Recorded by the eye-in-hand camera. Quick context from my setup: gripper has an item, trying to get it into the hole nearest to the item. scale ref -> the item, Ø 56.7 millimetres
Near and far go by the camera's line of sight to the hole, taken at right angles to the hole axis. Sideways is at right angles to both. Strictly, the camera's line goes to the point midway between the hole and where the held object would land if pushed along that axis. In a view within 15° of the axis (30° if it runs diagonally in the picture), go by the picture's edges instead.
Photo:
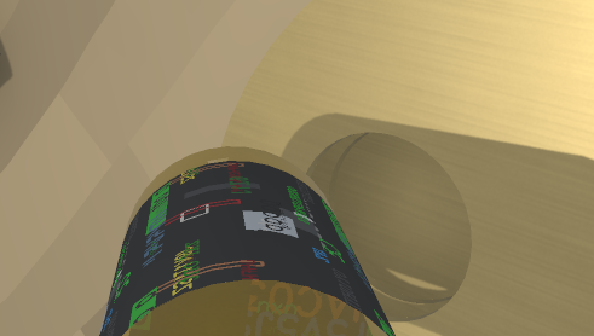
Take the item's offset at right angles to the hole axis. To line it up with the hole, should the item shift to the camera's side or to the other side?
the camera's side
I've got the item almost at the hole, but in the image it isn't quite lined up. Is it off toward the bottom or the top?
top
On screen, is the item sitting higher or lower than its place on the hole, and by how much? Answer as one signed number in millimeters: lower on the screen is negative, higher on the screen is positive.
+10.2 mm
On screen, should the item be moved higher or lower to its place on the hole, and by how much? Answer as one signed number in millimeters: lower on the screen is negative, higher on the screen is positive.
-10.2 mm
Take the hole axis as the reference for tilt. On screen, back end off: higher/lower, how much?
Lower, 21°
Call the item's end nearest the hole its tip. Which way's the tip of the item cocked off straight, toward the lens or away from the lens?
Away
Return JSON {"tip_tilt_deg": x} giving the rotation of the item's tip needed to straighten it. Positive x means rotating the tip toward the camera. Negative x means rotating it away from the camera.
{"tip_tilt_deg": 33}
